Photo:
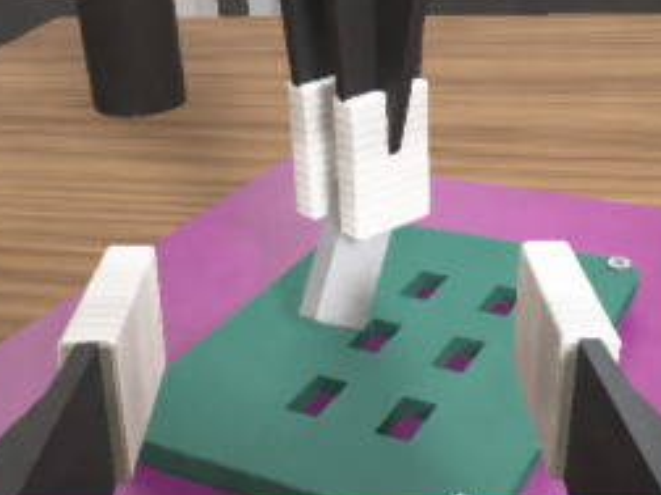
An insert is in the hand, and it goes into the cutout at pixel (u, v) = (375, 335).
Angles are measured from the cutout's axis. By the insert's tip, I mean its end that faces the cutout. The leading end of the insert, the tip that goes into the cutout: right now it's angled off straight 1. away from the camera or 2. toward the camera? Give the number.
2

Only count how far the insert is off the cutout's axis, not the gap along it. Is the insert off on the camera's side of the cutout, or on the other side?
the camera's side

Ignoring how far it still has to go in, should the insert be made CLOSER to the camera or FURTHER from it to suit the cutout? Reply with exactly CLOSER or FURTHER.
FURTHER

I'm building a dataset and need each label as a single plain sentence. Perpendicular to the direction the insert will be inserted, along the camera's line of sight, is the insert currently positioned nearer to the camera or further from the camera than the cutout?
It is positioned nearer to the camera.

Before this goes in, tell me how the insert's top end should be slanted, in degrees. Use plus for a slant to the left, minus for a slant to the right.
+18.6°

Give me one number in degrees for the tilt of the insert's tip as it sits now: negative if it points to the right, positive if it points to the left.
+18.6°

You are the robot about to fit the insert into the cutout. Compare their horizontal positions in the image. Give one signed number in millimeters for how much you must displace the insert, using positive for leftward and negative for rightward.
-9 mm
